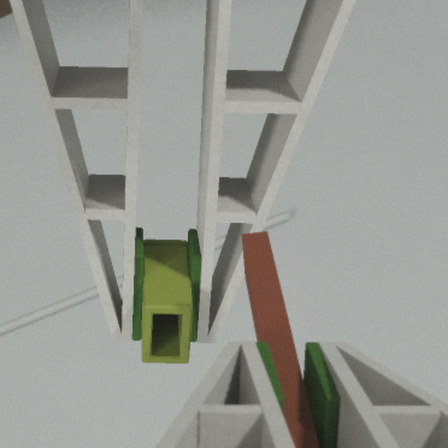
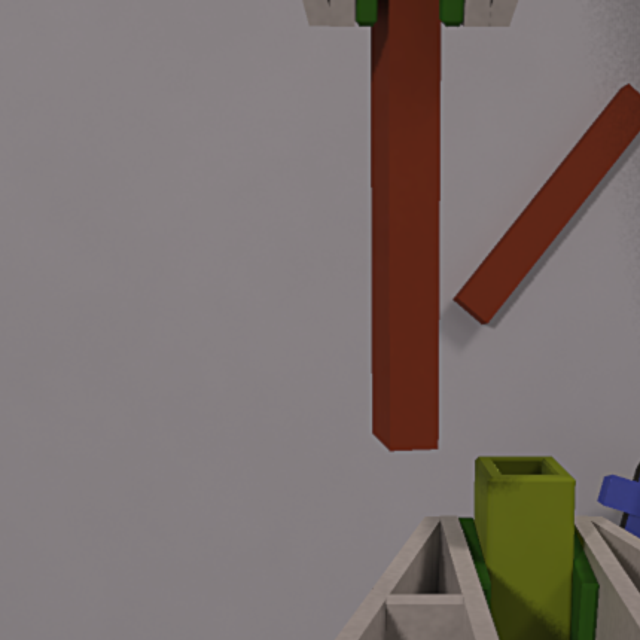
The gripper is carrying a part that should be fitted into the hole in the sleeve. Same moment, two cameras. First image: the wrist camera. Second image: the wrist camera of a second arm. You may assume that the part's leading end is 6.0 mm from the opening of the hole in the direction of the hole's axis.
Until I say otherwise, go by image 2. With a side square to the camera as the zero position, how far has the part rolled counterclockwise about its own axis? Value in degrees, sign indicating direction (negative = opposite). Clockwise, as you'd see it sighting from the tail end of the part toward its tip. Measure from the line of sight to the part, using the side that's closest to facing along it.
11.7
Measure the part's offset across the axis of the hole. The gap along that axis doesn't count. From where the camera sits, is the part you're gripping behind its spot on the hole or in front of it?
In front
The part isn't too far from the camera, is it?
No, it isn't.
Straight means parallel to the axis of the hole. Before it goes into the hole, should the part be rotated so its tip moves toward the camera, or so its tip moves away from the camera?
It should be rotated so its tip moves toward the camera.
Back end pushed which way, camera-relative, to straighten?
Away from the camera.
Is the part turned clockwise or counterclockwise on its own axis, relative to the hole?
counterclockwise
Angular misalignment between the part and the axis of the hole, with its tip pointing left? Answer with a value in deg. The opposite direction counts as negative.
-0.4
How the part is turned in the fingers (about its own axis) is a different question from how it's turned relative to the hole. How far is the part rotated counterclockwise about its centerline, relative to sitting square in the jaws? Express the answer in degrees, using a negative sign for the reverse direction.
6.9
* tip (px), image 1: (256, 254)
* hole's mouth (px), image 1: (166, 336)
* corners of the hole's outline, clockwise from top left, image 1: (152, 314), (182, 315), (180, 357), (150, 356)
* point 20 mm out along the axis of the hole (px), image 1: (169, 408)
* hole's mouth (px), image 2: (523, 465)
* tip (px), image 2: (404, 440)
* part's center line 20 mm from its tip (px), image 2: (404, 205)
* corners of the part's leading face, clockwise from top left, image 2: (371, 432), (417, 431), (438, 449), (389, 451)
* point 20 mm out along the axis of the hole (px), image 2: (527, 269)
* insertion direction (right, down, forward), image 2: [0.00, 0.99, 0.16]
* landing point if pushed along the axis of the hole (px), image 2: (403, 509)
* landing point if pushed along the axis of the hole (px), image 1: (252, 235)
